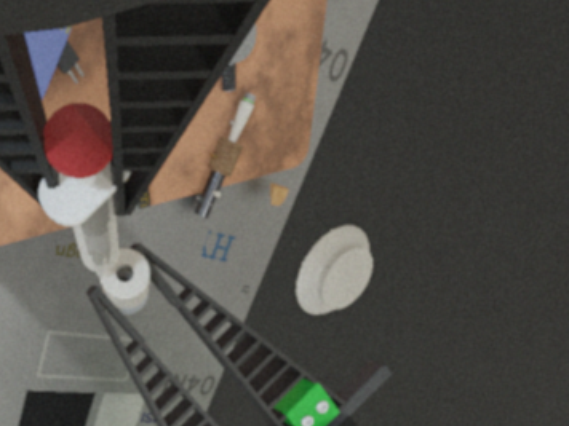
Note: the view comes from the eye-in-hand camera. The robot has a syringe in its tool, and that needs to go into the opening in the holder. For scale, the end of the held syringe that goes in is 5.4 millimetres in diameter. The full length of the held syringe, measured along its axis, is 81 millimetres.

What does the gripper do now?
Shift the syringe 6.5 mm to the right and 1.2 mm toward the viewer. Then guide it straight in.
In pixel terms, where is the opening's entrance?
x=124, y=273
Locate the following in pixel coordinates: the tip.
x=103, y=270
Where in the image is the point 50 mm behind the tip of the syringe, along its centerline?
x=91, y=207
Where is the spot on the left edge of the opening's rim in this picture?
x=115, y=274
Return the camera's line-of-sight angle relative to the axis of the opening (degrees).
16°
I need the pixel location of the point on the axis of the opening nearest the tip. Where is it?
x=124, y=271
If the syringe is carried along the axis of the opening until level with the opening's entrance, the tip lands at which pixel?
x=103, y=272
